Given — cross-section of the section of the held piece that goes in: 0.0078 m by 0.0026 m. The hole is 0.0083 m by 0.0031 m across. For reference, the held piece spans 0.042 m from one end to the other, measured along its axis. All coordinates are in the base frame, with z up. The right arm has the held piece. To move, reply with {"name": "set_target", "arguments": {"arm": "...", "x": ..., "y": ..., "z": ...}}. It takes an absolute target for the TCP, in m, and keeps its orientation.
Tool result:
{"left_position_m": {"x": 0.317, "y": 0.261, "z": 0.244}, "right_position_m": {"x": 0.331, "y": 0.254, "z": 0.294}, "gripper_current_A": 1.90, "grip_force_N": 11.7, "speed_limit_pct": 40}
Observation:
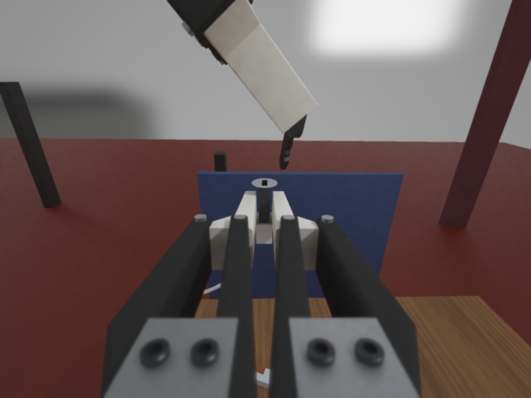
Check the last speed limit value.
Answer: 40%
